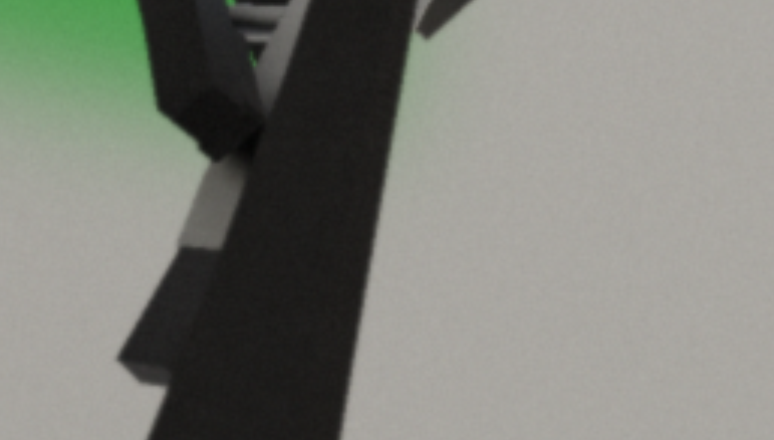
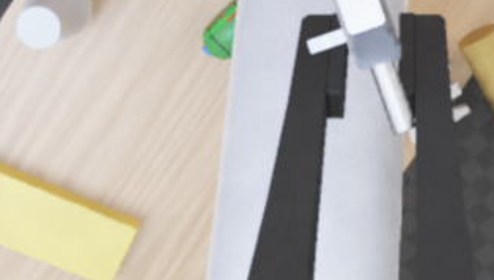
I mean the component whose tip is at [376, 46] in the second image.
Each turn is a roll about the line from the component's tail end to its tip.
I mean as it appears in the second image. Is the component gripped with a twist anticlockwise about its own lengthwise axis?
Yes
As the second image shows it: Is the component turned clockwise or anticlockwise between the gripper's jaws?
Anticlockwise
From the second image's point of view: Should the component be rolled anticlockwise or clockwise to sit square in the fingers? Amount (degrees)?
Clockwise, 19°
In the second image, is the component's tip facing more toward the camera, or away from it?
Away
